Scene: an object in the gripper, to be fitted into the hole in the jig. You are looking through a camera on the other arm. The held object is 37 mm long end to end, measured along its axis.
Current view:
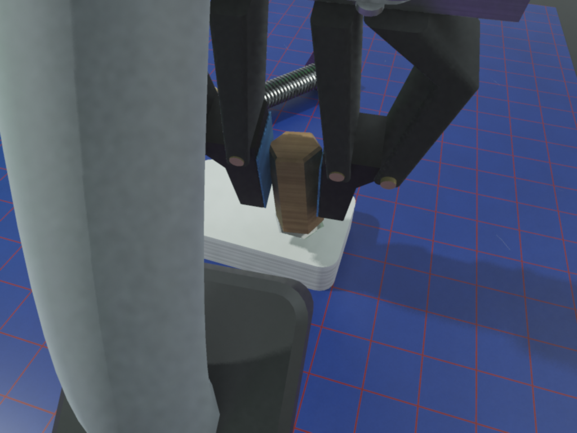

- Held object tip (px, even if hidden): (300, 219)
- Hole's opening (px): (299, 219)
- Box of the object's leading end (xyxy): [279, 205, 320, 233]
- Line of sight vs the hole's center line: 43 degrees
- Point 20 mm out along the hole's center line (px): (301, 186)
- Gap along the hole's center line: 12.2 mm
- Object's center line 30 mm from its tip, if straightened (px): (304, 161)
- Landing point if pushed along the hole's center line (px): (298, 238)
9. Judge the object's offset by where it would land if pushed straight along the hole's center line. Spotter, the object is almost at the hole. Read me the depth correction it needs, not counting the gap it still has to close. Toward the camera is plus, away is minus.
-10.8 mm
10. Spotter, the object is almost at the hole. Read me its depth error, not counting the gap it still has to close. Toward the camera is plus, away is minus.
+10.8 mm
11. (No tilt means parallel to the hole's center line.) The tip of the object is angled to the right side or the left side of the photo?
It is angled to the right side.
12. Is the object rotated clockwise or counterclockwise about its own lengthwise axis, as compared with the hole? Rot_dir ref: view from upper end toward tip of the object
Counterclockwise
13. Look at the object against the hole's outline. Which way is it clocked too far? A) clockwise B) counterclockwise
B
